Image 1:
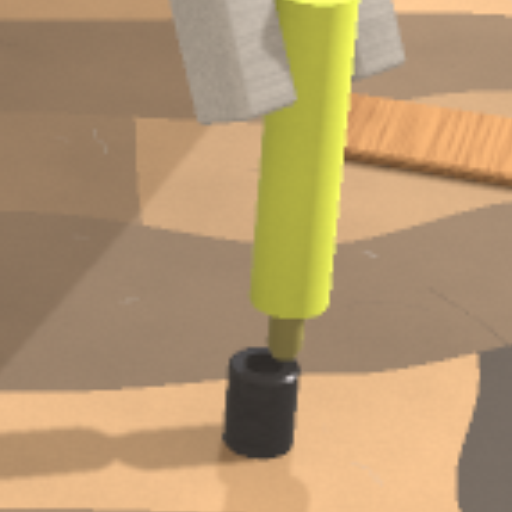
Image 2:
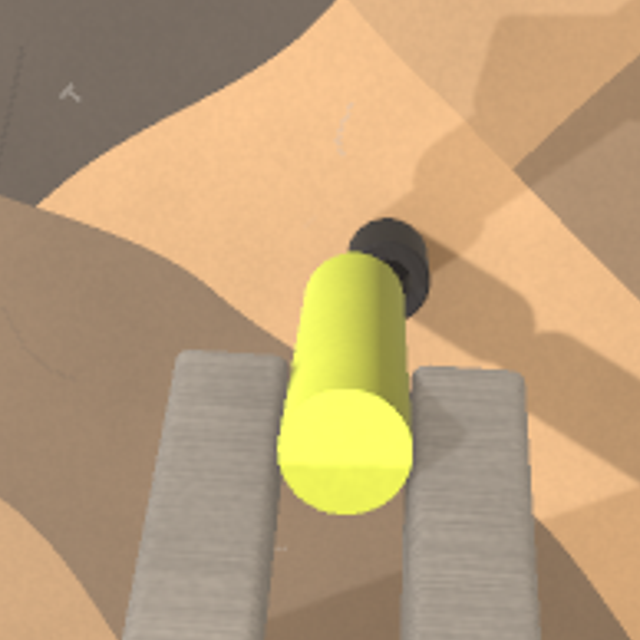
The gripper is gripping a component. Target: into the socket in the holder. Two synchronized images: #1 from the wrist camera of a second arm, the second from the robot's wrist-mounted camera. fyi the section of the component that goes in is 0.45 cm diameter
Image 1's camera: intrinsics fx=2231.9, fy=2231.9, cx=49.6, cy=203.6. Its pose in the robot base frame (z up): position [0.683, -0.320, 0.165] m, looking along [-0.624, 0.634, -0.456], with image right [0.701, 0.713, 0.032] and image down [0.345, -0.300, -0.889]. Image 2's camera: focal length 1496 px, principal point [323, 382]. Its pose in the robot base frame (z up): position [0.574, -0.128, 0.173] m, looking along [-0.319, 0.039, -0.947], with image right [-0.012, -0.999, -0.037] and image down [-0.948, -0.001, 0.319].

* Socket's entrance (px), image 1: [264, 363]
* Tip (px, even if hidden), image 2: [355, 280]
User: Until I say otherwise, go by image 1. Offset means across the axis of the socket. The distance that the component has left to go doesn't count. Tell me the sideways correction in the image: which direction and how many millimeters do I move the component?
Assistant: Left, 2.4 mm
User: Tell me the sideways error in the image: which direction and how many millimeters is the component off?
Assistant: Right, 2.4 mm
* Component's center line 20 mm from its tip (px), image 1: [296, 214]
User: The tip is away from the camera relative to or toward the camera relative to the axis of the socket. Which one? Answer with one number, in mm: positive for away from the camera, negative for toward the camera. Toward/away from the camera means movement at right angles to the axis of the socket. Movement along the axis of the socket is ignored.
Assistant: 2.5
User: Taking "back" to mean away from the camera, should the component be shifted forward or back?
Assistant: forward
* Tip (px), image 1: [284, 354]
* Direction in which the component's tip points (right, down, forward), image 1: [-0.03, 0.89, 0.46]
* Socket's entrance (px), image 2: [387, 283]
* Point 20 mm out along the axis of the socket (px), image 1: [276, 223]
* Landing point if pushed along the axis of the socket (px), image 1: [284, 355]
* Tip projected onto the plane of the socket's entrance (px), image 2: [355, 280]
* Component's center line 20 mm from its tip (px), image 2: [352, 335]
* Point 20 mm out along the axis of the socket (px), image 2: [388, 338]
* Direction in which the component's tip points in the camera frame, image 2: [0.04, -0.32, 0.95]
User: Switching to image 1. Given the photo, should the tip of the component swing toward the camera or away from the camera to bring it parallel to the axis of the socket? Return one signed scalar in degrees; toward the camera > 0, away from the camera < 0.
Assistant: 0
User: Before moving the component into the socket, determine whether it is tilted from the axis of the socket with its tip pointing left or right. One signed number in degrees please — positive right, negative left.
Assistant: 0
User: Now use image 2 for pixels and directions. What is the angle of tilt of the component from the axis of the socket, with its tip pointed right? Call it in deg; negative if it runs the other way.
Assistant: 0
